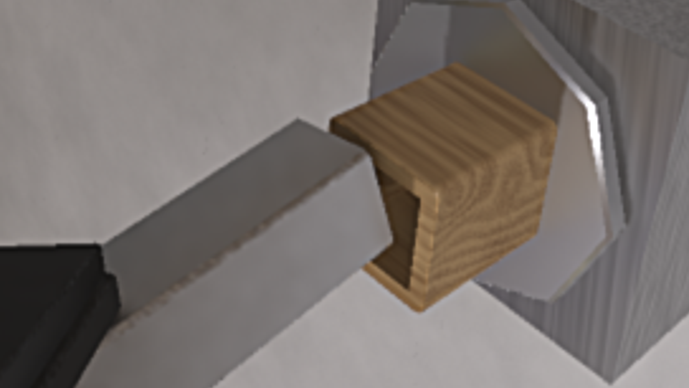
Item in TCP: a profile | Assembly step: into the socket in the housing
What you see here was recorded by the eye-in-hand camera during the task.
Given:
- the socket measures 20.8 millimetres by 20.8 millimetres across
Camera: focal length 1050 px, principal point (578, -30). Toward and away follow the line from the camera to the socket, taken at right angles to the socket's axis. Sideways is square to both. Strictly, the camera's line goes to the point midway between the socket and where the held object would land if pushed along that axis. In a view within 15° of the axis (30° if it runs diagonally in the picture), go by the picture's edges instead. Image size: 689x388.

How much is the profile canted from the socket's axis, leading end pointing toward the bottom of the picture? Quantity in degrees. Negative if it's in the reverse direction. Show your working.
Leading end at (344, 180)
30 mm back along its center line: (192, 289)
If it were straight, that would be at (187, 260)
The difference has a component of 28.2 px toward the bottom of the picture
At about 6.63 px/mm, that's 28.2 / 6.63 = 4.3 mm
Its rear end leans asin(4.3 / 30) = 8° that way, so its leading end points toward the top of the picture
Final answer: -8
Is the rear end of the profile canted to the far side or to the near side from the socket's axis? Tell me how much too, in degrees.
Far side, 8°
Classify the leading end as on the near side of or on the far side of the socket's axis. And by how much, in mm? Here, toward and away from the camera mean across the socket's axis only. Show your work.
Leading end at (344, 180), socket at (374, 215)
Gap along the axis ≈ 5.1 mm
Pushed straight in, it lands at (366, 169)
Its miss has a component of 14.0 px to the near side
Scale that way ≈ 3.24 px/mm
Offset = 14.0 / 3.24 = 4.3 mm
Final answer: Near side, 4.3 mm
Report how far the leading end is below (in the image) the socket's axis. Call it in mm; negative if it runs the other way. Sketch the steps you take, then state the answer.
Leading end at (344, 180), socket at (374, 215)
Gap along the axis ≈ 5.1 mm
Pushed straight in, it lands at (366, 169)
Its miss has a component of 44.7 px toward the top of the picture
Scale that way ≈ 5.71 px/mm
Offset = 44.7 / 5.71 = 7.8 mm
Final answer: -7.8
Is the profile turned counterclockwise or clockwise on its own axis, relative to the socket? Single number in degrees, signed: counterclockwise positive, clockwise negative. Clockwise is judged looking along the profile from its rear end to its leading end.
+13
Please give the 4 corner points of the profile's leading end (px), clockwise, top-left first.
(294, 116), (368, 151), (394, 246), (322, 206)
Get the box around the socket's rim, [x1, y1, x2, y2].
[332, 139, 421, 292]
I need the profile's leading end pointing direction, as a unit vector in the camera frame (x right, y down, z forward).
[0.63, -0.43, 0.65]
